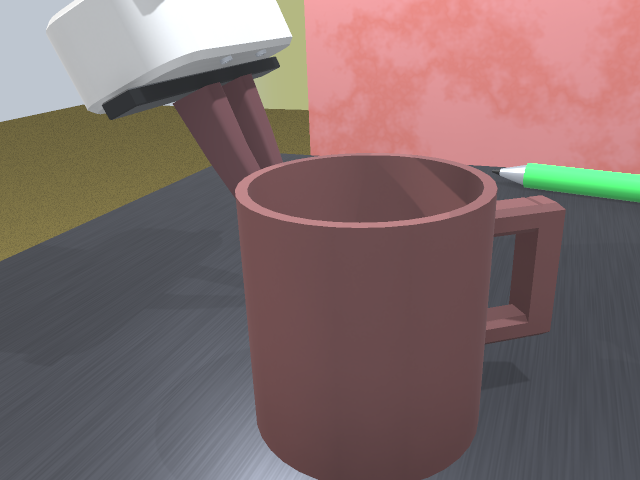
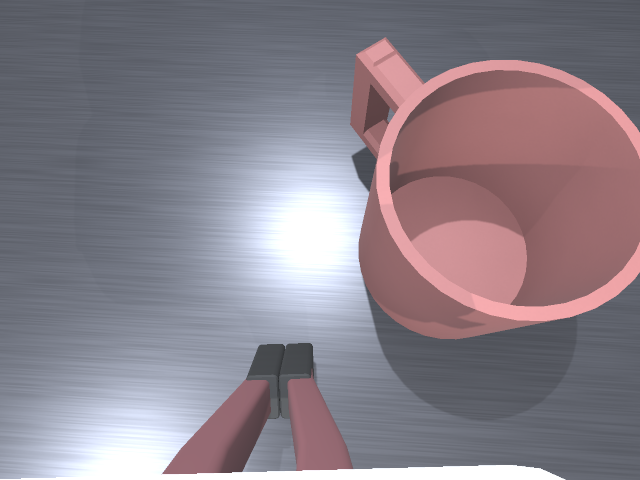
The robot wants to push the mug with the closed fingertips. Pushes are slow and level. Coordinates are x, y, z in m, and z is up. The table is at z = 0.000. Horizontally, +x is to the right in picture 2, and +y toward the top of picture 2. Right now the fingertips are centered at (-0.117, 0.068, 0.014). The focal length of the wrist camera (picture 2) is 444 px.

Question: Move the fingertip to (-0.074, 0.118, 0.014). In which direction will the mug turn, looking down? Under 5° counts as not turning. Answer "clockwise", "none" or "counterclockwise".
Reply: clockwise
